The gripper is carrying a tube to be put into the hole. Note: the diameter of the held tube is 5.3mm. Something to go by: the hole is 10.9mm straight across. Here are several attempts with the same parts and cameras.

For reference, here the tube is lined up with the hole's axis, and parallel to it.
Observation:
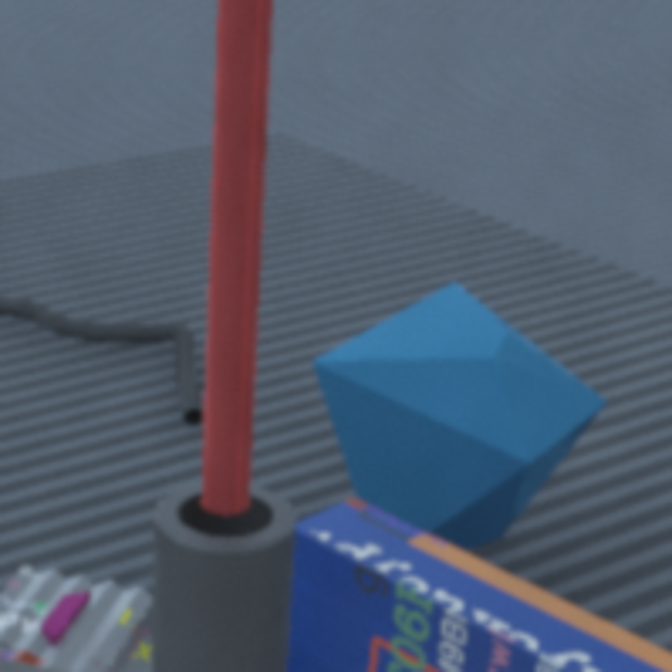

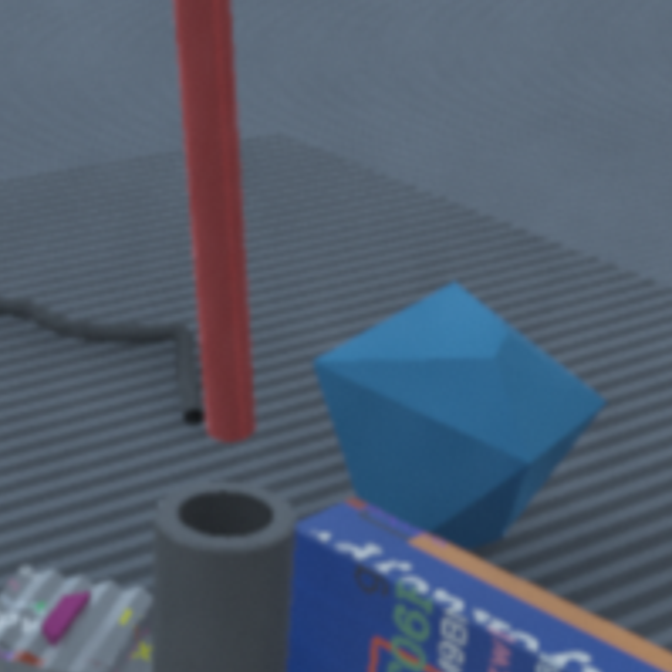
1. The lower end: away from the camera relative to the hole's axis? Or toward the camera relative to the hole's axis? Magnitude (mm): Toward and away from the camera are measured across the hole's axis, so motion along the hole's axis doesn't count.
away, 1 mm
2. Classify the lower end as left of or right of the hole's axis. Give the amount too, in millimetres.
0 mm
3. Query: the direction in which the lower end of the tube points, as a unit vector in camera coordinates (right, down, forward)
[0.08, 0.81, 0.58]

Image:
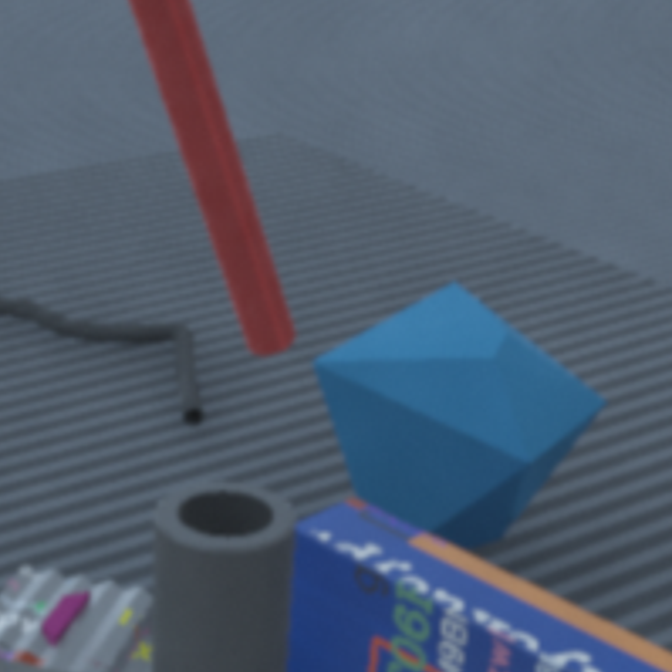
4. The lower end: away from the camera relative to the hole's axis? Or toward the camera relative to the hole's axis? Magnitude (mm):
away, 2 mm
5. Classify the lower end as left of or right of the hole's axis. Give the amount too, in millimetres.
right, 4 mm
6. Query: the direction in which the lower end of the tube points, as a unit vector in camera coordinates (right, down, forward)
[0.30, 0.72, 0.63]

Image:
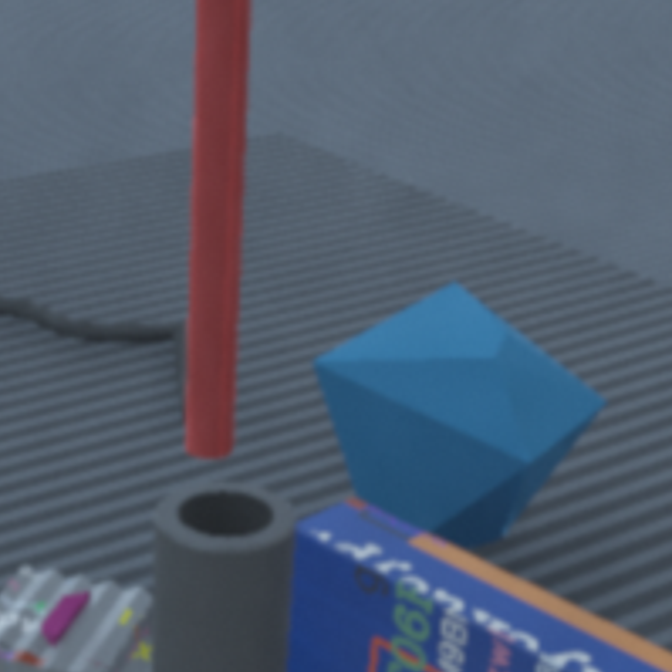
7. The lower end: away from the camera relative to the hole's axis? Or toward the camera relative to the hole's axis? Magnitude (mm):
away, 1 mm
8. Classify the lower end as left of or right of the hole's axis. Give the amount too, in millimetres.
left, 2 mm
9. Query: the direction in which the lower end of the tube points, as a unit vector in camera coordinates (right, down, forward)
[-0.02, 0.89, 0.45]

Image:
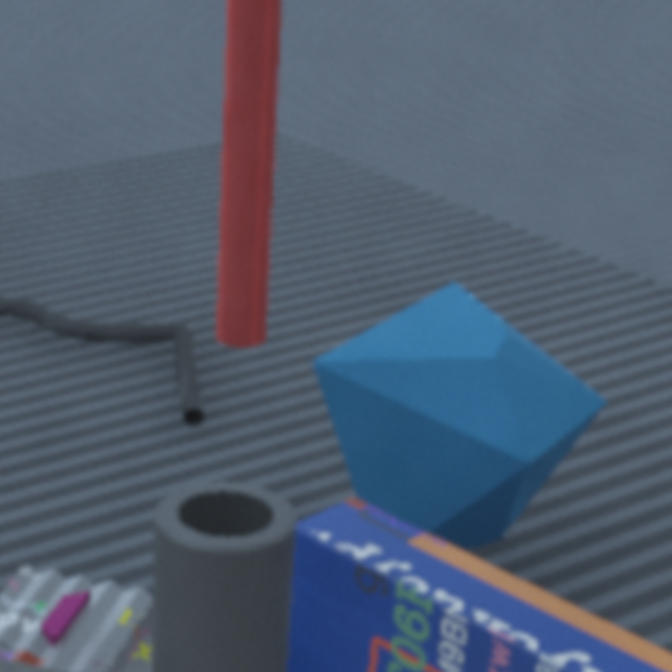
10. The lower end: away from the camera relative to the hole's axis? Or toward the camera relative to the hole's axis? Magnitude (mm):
away, 1 mm
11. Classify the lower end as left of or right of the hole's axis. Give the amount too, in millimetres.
right, 1 mm
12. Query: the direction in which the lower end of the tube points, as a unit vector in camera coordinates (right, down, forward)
[-0.02, 0.89, 0.46]

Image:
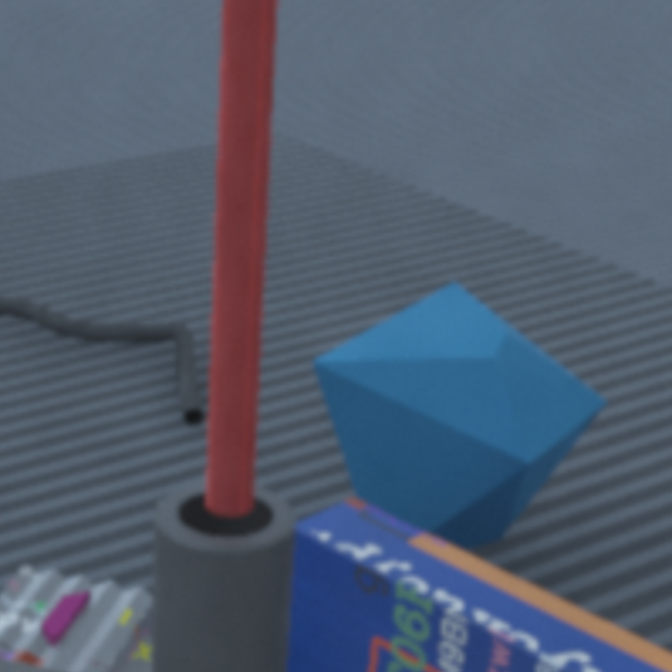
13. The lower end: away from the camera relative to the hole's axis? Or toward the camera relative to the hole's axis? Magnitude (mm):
0 mm
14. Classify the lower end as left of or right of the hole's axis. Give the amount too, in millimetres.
0 mm
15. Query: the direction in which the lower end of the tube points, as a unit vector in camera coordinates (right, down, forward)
[-0.02, 0.89, 0.45]
